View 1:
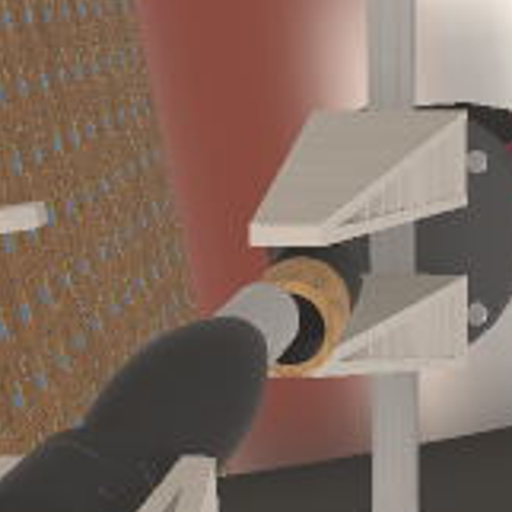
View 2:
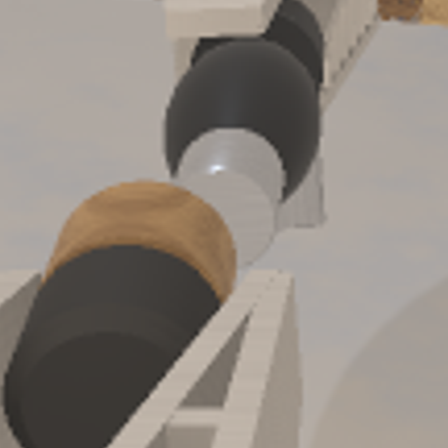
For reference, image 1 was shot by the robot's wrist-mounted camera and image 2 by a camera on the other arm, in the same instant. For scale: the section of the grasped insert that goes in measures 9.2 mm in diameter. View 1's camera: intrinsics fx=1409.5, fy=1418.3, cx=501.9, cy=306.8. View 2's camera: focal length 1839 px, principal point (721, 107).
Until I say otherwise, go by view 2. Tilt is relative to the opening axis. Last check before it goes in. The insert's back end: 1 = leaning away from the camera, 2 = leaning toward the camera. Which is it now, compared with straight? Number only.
1
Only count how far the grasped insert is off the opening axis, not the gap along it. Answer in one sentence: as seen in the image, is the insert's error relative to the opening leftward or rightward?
Its error is rightward.
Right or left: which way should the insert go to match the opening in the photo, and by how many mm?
Left, 4.9 mm
